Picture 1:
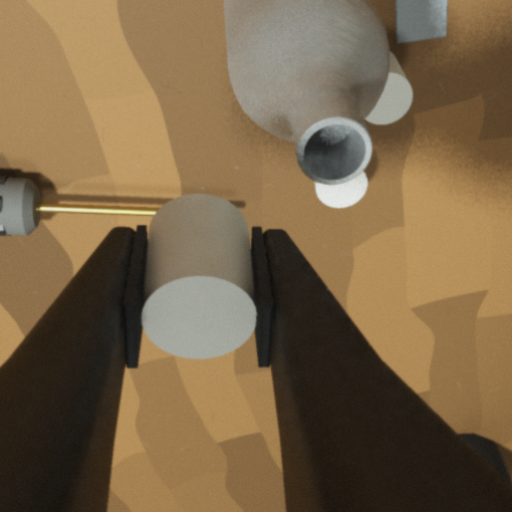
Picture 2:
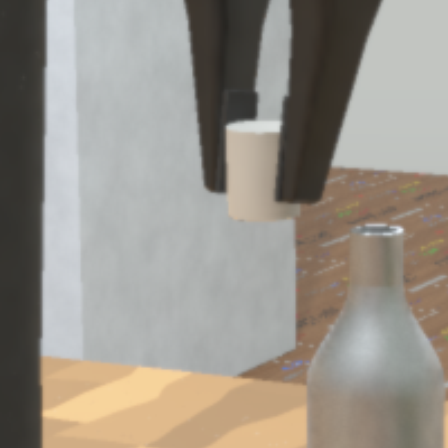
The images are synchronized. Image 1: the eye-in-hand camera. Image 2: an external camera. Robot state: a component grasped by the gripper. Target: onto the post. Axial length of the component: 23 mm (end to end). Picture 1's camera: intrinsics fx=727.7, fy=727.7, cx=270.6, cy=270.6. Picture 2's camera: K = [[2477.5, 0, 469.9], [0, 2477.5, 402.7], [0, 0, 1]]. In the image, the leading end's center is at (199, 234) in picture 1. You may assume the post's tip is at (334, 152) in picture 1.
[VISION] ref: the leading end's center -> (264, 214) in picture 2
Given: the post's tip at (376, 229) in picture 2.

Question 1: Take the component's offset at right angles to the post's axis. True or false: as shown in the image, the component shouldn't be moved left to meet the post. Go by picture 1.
True

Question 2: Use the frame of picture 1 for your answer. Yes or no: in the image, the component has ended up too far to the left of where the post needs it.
Yes

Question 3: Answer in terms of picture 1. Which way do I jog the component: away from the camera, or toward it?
toward

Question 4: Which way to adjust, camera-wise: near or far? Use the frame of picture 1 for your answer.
Near.

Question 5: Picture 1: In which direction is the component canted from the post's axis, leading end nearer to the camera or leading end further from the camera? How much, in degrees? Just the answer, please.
Nearer, 2 degrees
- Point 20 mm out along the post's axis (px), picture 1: (352, 215)
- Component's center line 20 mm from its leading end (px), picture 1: (199, 308)
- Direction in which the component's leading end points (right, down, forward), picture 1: [-0.08, -0.64, 0.76]
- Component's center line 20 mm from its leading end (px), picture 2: (262, 136)
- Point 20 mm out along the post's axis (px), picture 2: (376, 151)
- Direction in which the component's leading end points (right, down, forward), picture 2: [0.00, 0.96, 0.28]
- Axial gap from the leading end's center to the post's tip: 3 mm
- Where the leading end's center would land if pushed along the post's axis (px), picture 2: (264, 227)
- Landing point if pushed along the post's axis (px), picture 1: (199, 224)

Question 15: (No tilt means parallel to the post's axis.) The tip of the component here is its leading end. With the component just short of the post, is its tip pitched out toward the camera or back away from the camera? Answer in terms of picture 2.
Back away from the camera

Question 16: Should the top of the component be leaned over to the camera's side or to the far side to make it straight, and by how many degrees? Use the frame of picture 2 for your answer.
To the far side, 2 degrees.
